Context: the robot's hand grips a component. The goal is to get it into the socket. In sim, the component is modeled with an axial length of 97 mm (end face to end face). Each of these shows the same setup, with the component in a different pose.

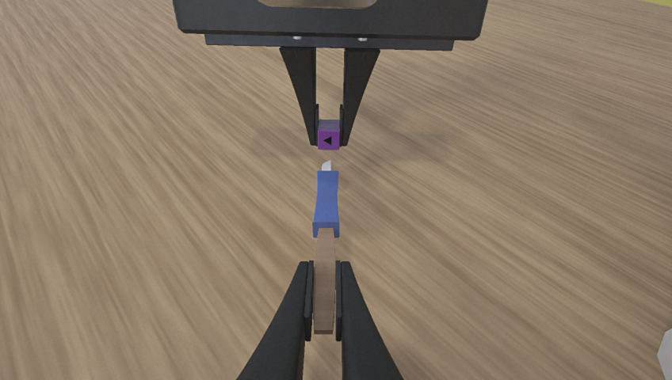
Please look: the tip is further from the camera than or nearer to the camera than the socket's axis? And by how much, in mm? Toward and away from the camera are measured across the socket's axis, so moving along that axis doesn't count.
4 mm further
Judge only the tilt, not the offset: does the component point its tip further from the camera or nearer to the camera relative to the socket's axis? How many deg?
10 degrees nearer
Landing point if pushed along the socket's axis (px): (328, 146)

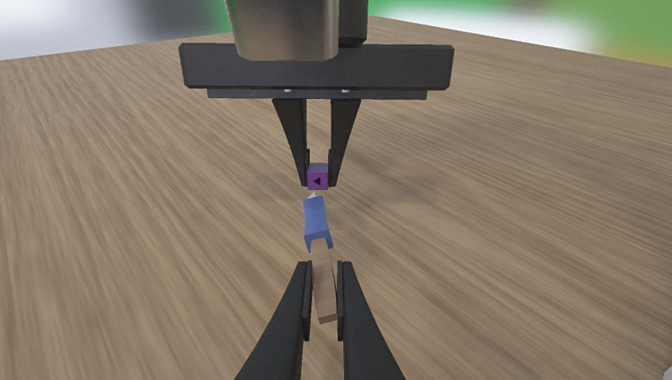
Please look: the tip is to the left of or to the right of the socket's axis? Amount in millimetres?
1 mm left
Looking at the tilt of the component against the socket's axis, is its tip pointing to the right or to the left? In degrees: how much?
7 degrees left
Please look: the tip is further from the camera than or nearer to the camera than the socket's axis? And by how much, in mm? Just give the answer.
0 mm
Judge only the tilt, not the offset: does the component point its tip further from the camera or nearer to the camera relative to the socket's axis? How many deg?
1 degree nearer
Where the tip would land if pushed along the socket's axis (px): (315, 181)

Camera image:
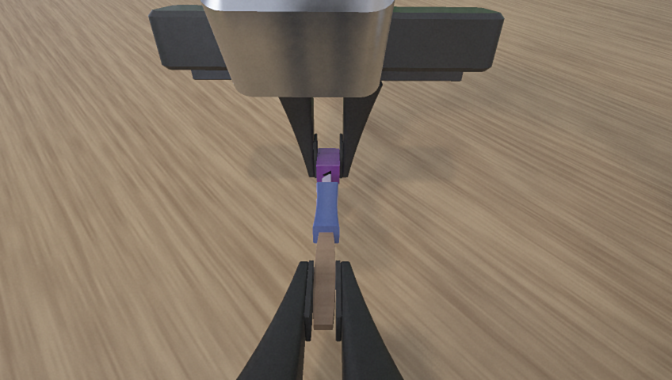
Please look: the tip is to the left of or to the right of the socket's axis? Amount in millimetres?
0 mm
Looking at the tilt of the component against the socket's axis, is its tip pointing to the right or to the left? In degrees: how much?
0 degrees
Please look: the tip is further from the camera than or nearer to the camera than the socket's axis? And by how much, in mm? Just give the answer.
0 mm
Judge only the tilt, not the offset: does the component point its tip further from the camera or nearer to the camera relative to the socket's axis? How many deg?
0 degrees
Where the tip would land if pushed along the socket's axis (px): (328, 174)

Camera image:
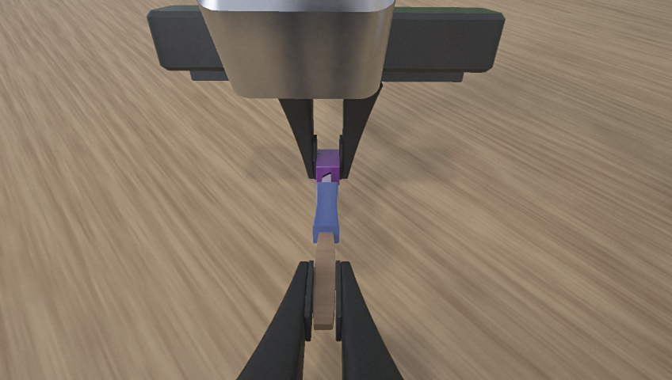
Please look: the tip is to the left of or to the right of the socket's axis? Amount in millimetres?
0 mm
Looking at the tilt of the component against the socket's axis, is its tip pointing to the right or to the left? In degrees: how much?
0 degrees
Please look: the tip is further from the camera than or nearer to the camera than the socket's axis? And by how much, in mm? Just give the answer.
0 mm
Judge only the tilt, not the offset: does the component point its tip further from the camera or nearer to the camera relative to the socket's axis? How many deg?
0 degrees
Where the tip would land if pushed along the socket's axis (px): (327, 176)

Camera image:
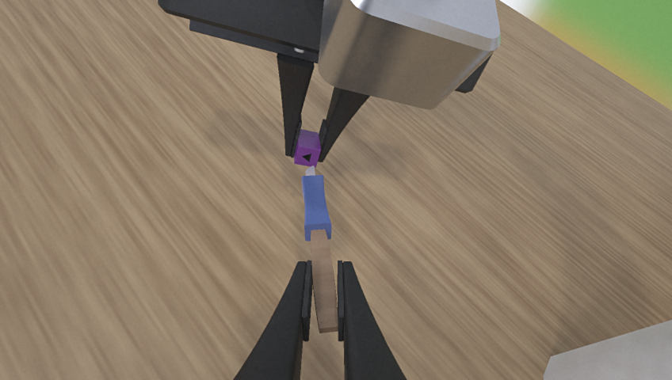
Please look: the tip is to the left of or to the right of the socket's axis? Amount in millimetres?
1 mm right
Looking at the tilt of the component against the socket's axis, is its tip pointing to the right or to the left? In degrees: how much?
0 degrees
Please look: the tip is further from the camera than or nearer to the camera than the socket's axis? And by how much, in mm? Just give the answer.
0 mm
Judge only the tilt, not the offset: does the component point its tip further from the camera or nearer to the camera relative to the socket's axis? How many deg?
0 degrees
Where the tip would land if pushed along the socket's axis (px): (309, 157)

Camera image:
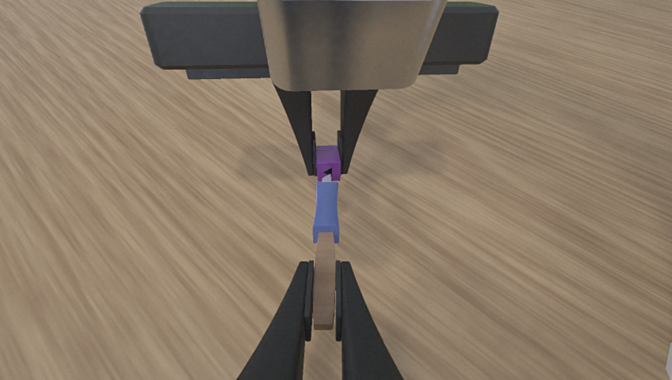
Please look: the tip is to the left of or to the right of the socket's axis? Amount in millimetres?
1 mm left
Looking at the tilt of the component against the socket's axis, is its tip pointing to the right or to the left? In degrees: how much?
5 degrees right
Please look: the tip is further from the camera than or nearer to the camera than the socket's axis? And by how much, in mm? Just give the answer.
2 mm further
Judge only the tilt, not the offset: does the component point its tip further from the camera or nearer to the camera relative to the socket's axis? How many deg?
1 degree further
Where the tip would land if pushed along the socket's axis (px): (327, 175)
